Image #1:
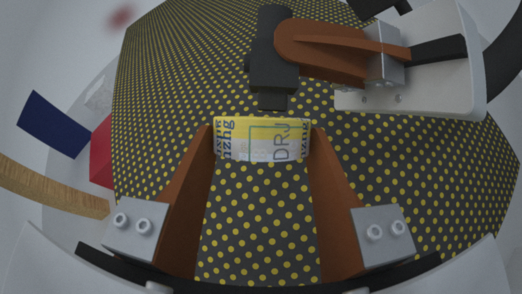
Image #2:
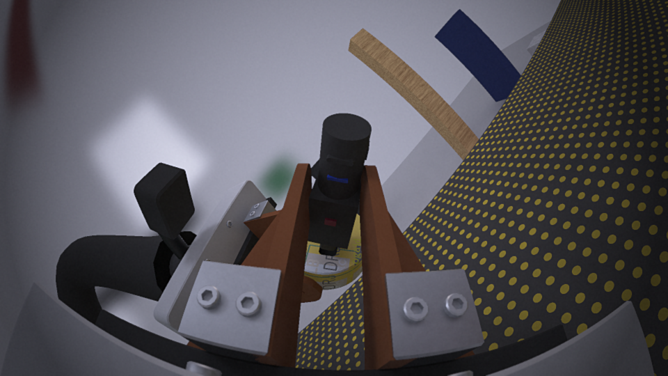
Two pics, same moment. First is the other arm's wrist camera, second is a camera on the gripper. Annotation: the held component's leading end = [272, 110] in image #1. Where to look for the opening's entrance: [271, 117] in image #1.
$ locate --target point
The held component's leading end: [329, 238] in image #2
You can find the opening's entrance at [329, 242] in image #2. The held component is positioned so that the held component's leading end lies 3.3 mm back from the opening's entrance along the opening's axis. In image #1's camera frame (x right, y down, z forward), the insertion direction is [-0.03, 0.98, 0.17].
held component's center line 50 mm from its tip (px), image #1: [275, 22]
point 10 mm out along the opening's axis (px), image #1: [272, 97]
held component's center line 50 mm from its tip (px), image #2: [344, 147]
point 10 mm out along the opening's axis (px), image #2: [329, 229]
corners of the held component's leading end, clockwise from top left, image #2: [325, 226], [339, 228], [334, 251], [319, 248]
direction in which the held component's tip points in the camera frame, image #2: [-0.11, 0.75, 0.65]
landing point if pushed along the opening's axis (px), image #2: [329, 242]
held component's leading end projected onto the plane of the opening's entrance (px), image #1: [271, 117]
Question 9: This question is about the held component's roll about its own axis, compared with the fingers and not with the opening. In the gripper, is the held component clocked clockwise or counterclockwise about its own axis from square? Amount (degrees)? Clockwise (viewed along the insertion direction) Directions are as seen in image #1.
clockwise, 8°
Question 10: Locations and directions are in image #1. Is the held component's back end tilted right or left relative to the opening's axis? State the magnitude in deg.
right, 1°
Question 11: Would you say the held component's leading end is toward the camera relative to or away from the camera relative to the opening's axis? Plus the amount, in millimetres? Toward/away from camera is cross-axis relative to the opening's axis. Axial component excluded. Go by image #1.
0.0 mm
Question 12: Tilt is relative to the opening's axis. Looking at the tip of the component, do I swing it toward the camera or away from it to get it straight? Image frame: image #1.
Away
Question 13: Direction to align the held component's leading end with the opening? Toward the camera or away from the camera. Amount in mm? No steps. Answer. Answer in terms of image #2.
0.0 mm
